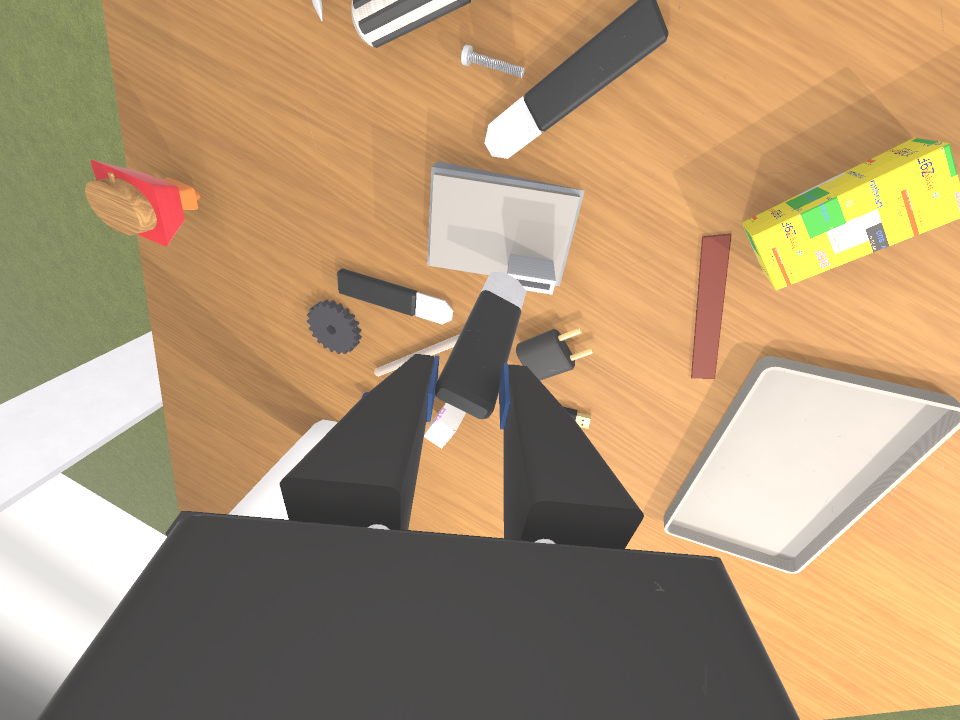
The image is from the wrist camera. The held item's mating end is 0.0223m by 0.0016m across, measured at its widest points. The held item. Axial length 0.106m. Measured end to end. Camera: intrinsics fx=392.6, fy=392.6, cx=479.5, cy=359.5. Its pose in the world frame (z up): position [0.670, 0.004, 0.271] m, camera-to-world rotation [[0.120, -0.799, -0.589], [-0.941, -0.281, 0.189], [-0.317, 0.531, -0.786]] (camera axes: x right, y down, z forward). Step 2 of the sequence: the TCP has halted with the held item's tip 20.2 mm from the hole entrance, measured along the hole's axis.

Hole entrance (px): [530, 284]
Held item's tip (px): [510, 276]
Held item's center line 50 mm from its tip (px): [493, 322]
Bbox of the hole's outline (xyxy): [510, 278, 550, 290]
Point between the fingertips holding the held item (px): [469, 372]
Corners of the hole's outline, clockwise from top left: [511, 278], [550, 284], [549, 290], [510, 283]
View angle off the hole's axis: 24.5°
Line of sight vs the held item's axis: 26.1°
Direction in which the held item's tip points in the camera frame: [0.22, -0.59, 0.78]
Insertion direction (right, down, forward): [0.11, -0.58, 0.81]
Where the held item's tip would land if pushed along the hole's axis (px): [511, 263]
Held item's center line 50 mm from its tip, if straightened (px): [505, 321]
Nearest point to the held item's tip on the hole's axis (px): [530, 298]

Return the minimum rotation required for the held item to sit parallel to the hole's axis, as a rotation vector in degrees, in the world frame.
[6, 2, 0]

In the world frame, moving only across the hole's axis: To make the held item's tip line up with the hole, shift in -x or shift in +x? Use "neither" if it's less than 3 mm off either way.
-x

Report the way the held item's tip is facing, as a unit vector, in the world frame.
[0.04, 0.10, -0.99]

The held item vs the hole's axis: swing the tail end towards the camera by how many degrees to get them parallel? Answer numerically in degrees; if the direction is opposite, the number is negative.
1.3

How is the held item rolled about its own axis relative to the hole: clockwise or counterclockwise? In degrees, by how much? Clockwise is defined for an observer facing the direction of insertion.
Clockwise, 18.3°

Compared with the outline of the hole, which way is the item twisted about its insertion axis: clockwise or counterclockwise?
It's twisted clockwise.

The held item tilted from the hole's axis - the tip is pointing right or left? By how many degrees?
Right, 6.6°

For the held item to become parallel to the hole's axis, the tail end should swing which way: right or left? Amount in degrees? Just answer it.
Right, 6.6°

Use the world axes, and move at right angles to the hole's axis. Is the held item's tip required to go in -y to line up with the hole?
Yes

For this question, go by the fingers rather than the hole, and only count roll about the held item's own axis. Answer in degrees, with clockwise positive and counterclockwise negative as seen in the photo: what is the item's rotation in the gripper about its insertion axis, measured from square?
+17.9°

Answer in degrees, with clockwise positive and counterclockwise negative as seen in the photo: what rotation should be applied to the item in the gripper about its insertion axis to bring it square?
-17.9°

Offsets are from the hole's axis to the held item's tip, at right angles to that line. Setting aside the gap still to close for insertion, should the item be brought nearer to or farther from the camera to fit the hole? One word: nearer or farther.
farther

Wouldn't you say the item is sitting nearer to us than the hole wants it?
Yes

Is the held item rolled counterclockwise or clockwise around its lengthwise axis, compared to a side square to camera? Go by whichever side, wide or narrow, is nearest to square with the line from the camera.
Clockwise
